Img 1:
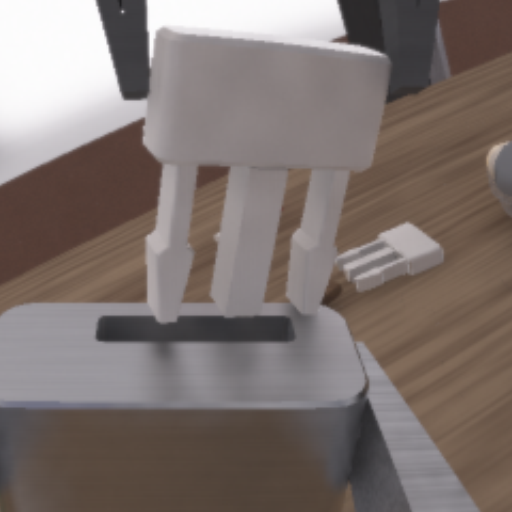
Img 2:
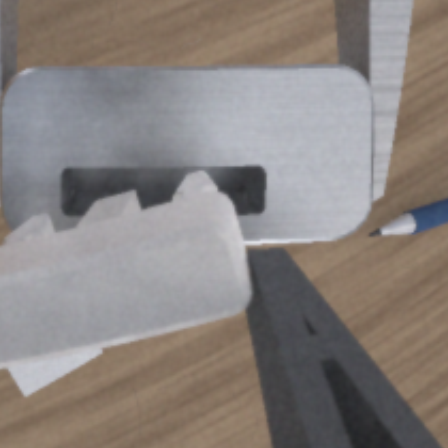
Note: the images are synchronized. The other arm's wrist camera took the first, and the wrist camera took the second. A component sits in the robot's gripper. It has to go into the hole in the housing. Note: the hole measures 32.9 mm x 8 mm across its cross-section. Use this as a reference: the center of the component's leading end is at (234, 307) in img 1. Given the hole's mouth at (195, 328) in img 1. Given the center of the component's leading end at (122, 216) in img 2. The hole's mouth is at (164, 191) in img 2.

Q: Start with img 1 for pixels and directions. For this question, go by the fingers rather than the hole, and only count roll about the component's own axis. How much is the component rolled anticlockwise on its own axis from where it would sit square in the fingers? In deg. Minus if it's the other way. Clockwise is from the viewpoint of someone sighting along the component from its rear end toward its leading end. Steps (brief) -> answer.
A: Across its leading end, its midline runs from (152, 311) to (309, 303)
Square in the fingers, that would run from (149, 298) to (316, 316)
So it's rolled about 17° anticlockwise
Answer: 17
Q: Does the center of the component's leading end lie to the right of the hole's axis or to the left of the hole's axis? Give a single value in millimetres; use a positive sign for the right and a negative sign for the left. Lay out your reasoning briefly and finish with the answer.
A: Leading end at (234, 307), hole at (195, 328)
Gap along the axis ≈ 1.9 mm
Pushed straight in, it lands at (234, 316)
Its miss has a component of 38.0 px to the right
Scale that way ≈ 5.94 px/mm
Offset = 38.0 / 5.94 = 6.4 mm
Answer: 6.4
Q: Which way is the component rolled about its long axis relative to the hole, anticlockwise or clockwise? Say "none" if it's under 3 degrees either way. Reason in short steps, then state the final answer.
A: Across its leading end, its midline runs from (152, 311) to (309, 303)
Matched to the hole, that would run from (149, 299) to (316, 316)
So it's rolled about 17° anticlockwise
Answer: Anticlockwise
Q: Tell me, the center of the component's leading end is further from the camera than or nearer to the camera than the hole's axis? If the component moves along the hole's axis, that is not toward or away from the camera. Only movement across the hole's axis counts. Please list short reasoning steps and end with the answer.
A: Leading end at (234, 307), hole at (195, 328)
Gap along the axis ≈ 1.9 mm
Pushed straight in, it lands at (234, 316)
Its miss has a component of 13.0 px further from the camera
Scale that way ≈ 3.19 px/mm
Offset = 13.0 / 3.19 = 4.1 mm
Answer: Further
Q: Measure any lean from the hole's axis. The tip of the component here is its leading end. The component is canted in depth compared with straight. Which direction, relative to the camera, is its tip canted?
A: Toward the camera
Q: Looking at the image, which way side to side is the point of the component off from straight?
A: Left
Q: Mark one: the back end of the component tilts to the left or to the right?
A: right
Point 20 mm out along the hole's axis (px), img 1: (197, 218)
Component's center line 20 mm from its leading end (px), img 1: (253, 197)
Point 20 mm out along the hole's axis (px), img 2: (172, 214)
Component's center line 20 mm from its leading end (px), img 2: (105, 248)
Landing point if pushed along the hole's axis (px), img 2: (122, 214)
